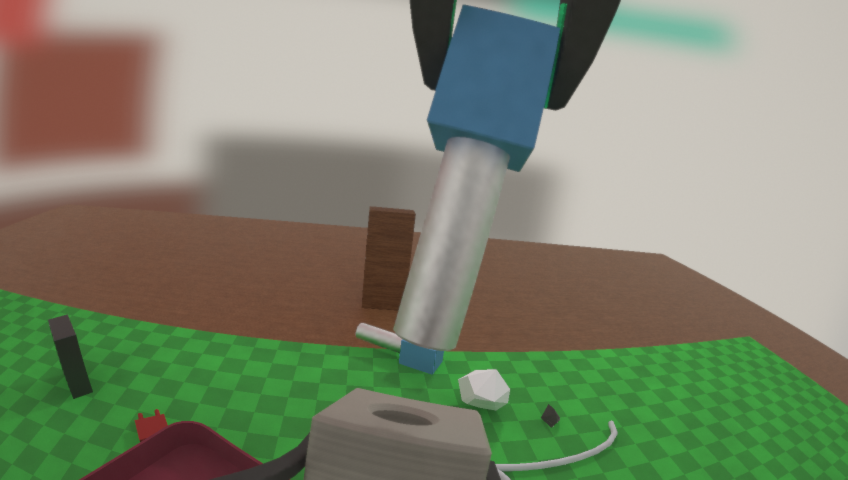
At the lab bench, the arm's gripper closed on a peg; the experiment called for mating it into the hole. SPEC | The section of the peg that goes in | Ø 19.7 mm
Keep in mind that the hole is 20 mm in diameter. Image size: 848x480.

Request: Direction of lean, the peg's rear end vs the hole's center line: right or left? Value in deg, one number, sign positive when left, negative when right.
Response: -6

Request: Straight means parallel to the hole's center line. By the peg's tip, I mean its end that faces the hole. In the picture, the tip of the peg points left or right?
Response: left

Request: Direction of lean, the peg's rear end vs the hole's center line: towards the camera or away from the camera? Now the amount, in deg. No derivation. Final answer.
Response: towards, 10°

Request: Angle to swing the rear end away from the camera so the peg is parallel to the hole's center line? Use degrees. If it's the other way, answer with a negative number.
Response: 10

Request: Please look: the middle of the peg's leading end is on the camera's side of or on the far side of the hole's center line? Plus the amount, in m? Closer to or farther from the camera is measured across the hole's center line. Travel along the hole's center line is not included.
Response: camera's side, 0.0063 m

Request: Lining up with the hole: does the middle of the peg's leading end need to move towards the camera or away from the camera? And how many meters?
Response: away, 0.0063 m
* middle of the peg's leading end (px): (423,339)
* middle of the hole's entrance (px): (403,413)
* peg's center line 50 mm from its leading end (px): (469,181)
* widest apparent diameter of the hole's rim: 62 px
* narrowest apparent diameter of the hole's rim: 15 px
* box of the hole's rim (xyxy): [372, 405, 433, 423]
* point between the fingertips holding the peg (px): (494,98)
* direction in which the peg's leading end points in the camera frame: [-0.28, 0.96, 0.00]
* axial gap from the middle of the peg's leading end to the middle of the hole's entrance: 0.0257 m
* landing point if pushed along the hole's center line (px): (409,419)
